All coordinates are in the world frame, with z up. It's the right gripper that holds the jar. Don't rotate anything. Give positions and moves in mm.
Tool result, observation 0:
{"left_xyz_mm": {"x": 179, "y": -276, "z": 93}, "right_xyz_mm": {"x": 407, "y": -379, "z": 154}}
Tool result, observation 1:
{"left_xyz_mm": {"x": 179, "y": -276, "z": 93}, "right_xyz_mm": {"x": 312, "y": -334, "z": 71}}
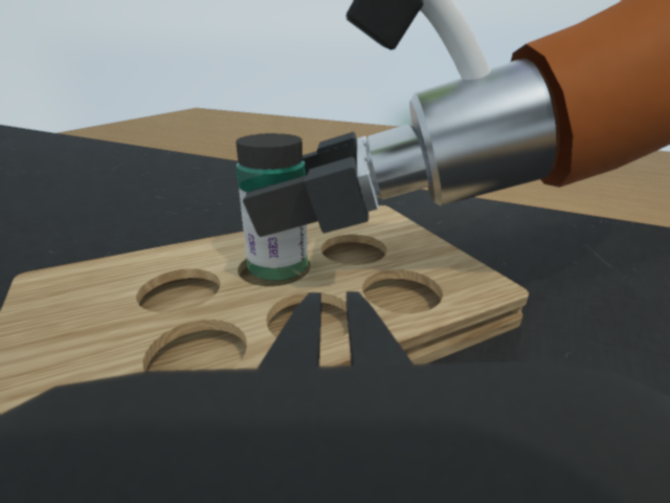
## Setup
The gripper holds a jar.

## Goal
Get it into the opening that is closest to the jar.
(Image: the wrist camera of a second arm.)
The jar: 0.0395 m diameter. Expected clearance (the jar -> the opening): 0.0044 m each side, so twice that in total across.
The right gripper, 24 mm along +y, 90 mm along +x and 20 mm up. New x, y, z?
{"x": 402, "y": -310, "z": 91}
